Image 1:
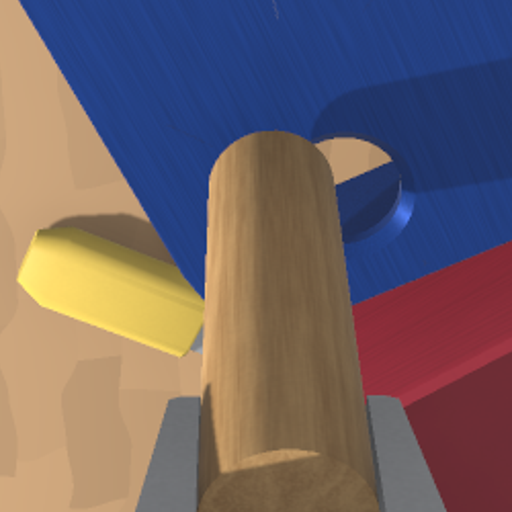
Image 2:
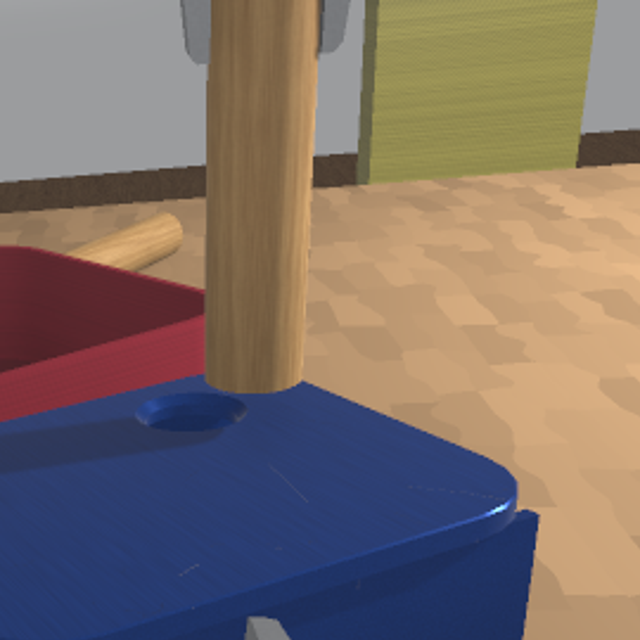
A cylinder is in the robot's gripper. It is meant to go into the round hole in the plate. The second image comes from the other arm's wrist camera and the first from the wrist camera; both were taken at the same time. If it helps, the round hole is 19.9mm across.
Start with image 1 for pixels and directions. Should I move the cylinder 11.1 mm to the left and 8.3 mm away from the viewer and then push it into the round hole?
No. That move goes the wrong way. Shift the cylinder 11.1 mm to the right and 8.3 mm away from the viewer. Then guide it straight in.
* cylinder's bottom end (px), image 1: [271, 188]
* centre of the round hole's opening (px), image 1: [342, 198]
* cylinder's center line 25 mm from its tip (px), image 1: [275, 266]
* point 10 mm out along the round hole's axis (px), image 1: [347, 228]
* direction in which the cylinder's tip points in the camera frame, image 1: [0.01, -0.53, 0.85]
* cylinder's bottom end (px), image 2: [252, 376]
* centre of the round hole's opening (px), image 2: [190, 411]
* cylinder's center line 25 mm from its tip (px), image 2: [256, 255]
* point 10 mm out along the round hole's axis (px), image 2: [190, 367]
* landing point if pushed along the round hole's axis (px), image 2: [252, 418]
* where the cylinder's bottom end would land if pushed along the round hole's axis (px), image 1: [269, 161]

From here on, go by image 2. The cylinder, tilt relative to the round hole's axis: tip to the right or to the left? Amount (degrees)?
left, 1°
